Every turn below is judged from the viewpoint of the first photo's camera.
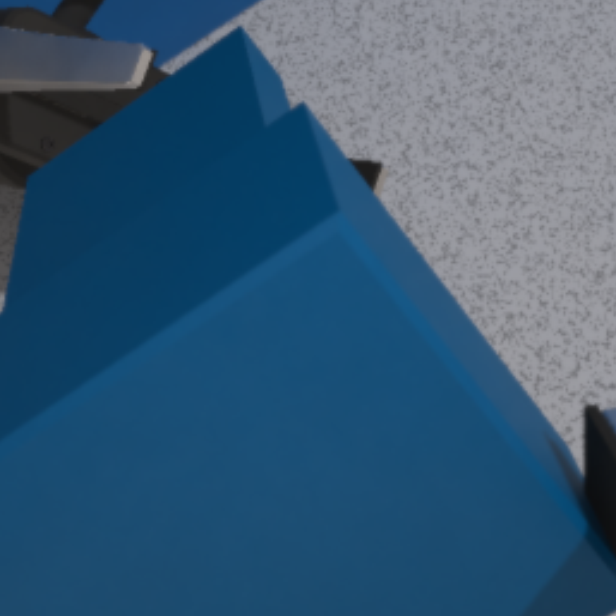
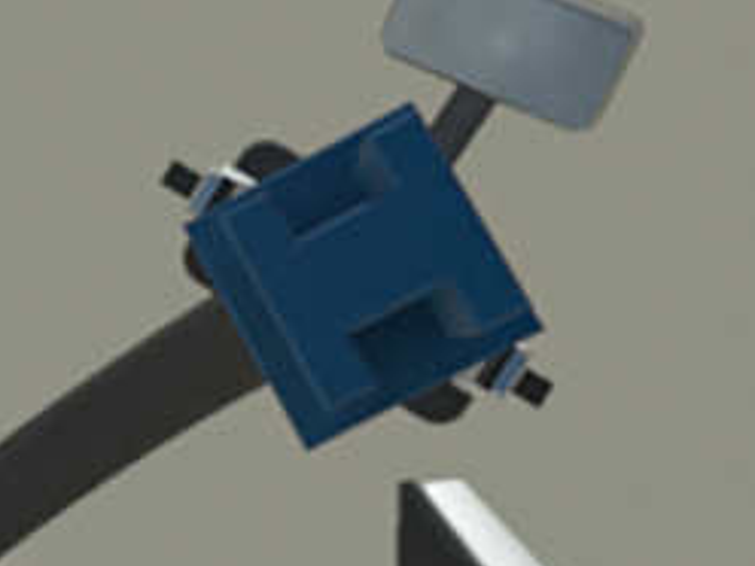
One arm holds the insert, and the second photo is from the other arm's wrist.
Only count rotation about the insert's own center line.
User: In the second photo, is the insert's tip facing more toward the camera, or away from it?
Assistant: Toward

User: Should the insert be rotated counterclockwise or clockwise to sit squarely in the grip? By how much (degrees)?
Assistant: Clockwise, 30°
